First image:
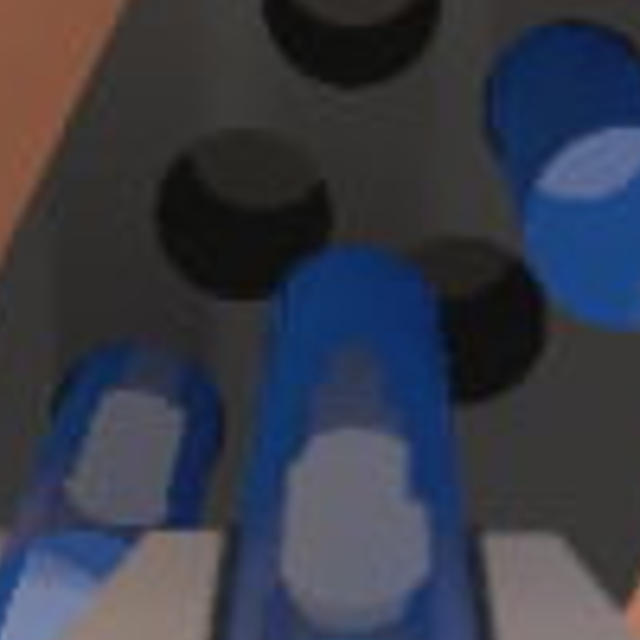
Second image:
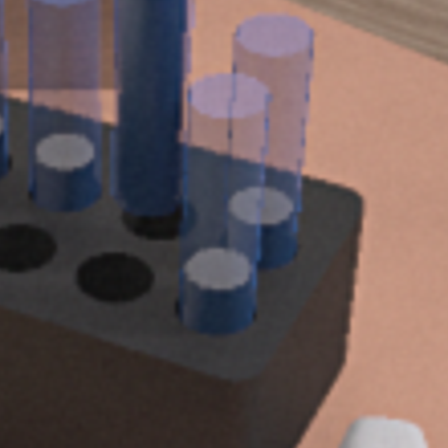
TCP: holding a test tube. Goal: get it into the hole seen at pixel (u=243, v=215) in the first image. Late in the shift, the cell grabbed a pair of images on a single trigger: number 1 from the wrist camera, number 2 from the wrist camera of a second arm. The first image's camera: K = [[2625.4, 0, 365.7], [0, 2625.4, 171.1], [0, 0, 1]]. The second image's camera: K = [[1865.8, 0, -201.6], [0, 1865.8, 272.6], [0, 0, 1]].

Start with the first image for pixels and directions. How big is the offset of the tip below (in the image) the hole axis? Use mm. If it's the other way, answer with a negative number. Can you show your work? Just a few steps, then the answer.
Tip at (354, 325), hole at (243, 215)
Gap along the axis ≈ 10.2 mm
Pushed straight in, it lands at (354, 290)
Its miss has a component of 74.5 px down in the image
Scale that way ≈ 13.65 px/mm
Offset = 74.5 / 13.65 = 5.5 mm
Final answer: +5.5
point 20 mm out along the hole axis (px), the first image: (229, 279)
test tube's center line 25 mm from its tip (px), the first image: (353, 430)
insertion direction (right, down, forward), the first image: [0.00, -0.19, 0.98]
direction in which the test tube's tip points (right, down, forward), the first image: [0.00, -0.19, 0.98]
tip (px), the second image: (148, 196)
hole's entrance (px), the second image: (114, 277)
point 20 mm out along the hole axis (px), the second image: (115, 178)
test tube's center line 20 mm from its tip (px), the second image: (151, 93)
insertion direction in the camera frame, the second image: [0.10, 0.76, 0.64]
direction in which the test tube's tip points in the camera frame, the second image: [0.10, 0.76, 0.64]
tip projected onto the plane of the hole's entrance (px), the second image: (147, 245)

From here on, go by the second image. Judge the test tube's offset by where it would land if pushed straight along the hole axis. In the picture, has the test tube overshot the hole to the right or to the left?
It has overshot to the right.

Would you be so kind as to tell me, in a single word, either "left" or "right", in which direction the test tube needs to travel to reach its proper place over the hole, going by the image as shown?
left
